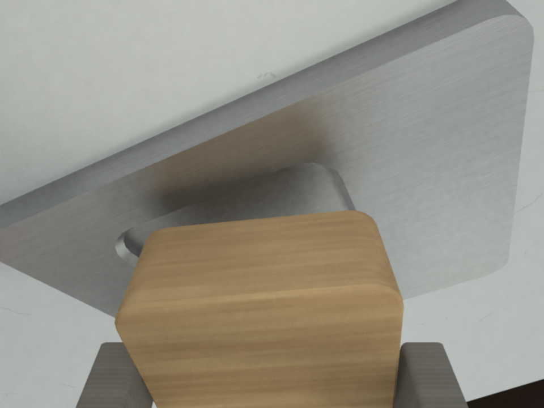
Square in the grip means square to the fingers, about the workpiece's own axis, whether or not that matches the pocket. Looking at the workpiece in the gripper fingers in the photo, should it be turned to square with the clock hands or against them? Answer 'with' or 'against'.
with
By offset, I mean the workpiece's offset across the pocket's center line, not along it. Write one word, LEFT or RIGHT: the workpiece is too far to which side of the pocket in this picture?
RIGHT
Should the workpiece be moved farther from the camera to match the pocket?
Yes
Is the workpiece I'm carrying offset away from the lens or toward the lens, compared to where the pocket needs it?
It's offset toward the lens.
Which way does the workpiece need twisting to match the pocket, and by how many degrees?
Counterclockwise, 17°
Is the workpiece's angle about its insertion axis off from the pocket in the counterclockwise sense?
No.
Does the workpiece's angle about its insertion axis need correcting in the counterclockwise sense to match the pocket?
Yes.
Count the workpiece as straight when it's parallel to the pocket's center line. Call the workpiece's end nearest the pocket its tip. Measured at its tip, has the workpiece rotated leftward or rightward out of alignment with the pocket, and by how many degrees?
Rightward, 7°
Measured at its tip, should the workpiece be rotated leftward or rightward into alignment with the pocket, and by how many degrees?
Leftward, 7°
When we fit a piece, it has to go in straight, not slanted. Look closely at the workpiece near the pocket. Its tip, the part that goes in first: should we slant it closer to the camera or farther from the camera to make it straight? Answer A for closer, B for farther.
A
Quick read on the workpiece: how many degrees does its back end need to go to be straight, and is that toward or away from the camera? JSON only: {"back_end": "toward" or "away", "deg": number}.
{"back_end": "away", "deg": 17}
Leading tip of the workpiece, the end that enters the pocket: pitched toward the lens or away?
Away
